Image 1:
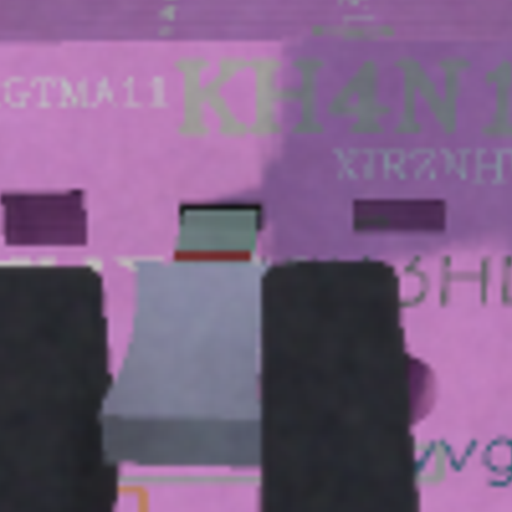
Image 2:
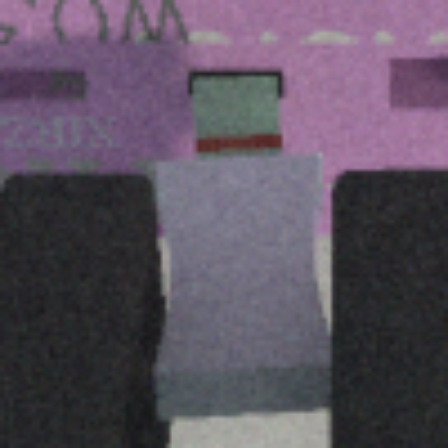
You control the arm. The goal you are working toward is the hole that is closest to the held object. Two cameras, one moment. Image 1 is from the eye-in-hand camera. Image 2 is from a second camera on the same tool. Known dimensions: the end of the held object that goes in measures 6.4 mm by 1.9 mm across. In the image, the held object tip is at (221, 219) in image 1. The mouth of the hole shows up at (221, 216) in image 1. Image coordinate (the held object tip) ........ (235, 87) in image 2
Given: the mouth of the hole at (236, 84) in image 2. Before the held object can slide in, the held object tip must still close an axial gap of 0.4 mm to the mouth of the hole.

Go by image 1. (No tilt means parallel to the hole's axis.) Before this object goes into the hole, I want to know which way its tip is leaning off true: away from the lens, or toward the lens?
Toward the lens
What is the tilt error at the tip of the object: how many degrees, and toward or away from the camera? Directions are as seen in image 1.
3° toward the camera
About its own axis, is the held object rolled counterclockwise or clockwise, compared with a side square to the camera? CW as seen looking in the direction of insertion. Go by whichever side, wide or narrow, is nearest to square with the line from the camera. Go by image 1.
counterclockwise
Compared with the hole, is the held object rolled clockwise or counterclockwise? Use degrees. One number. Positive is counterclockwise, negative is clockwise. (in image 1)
0
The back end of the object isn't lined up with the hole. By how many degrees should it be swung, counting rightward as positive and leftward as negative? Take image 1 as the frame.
+3°
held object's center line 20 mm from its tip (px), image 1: (197, 345)
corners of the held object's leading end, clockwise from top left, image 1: (184, 209), (257, 210), (258, 229), (185, 228)
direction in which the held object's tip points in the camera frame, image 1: [0.04, -0.57, 0.82]
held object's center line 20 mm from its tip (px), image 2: (243, 262)
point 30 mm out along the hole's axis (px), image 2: (219, 378)
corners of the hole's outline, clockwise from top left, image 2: (189, 71), (281, 71), (282, 96), (191, 97)
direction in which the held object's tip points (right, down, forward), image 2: [-0.09, -0.69, 0.72]
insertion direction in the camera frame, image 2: [-0.02, -0.73, 0.69]
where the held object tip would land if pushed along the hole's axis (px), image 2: (236, 83)
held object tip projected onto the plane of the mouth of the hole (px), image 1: (221, 217)
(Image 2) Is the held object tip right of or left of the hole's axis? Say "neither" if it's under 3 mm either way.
neither
